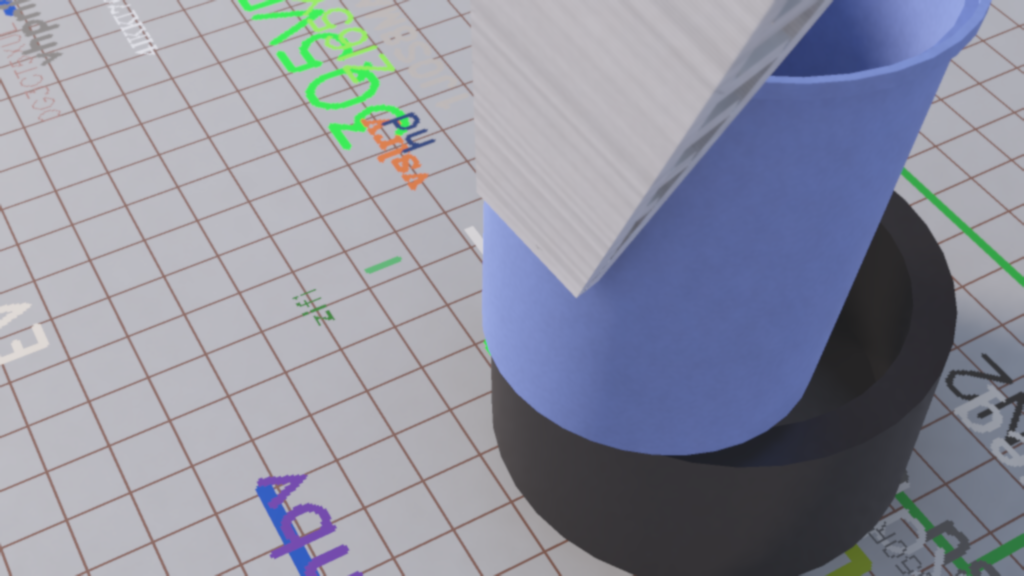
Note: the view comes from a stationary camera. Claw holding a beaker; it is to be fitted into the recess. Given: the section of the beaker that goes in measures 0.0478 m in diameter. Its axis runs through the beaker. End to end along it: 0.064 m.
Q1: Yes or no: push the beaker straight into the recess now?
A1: No. Tilt the beaker's back end 4 degrees left and 4 degrees towards the camera, pivoting on its bottom. Move the beaker 9.4 mm right and 14.1 mm away from the camera. Then slide it straight in.
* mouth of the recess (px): (721, 275)
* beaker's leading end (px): (648, 321)
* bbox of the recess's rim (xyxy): [533, 147, 911, 427]
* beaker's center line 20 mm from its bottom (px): (671, 218)
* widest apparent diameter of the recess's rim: 382 px
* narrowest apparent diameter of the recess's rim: 276 px
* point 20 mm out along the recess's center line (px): (737, 178)
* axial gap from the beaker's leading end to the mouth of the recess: 3.4 mm
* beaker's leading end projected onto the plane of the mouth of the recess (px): (647, 336)
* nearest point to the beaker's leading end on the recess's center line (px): (723, 260)
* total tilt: 5 degrees
